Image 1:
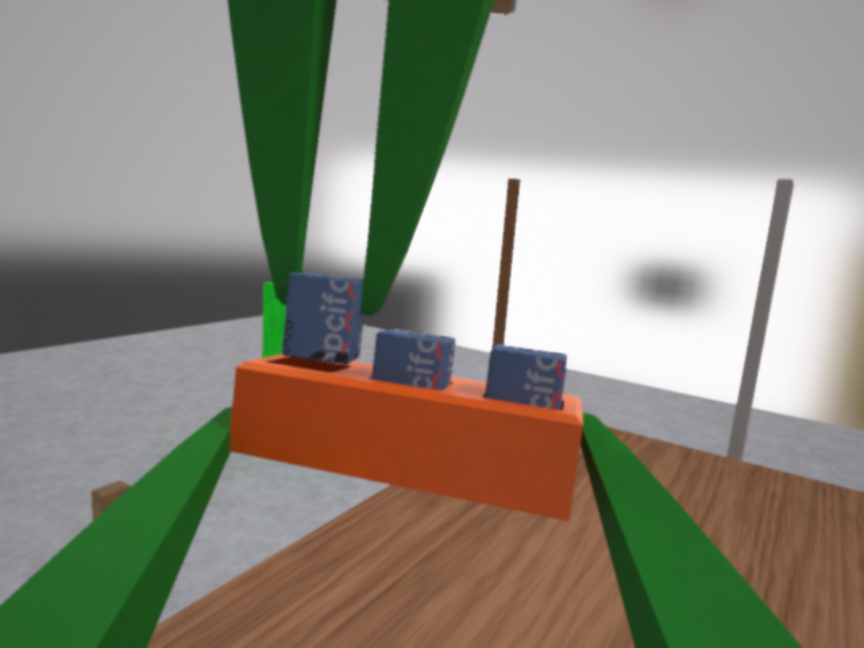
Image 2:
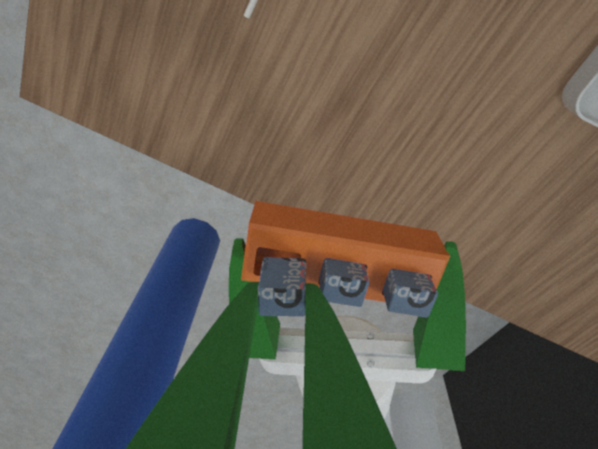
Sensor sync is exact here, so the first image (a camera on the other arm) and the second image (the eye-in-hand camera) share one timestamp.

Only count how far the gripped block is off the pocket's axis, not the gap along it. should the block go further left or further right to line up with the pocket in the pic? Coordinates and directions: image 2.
further left

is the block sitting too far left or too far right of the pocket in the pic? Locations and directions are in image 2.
too far right

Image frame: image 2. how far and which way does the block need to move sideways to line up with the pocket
3.5 mm left

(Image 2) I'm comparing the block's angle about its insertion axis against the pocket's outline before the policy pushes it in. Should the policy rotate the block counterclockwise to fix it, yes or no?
No.

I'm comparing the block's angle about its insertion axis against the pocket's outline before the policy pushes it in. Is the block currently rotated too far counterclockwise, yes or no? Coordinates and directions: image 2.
Yes.
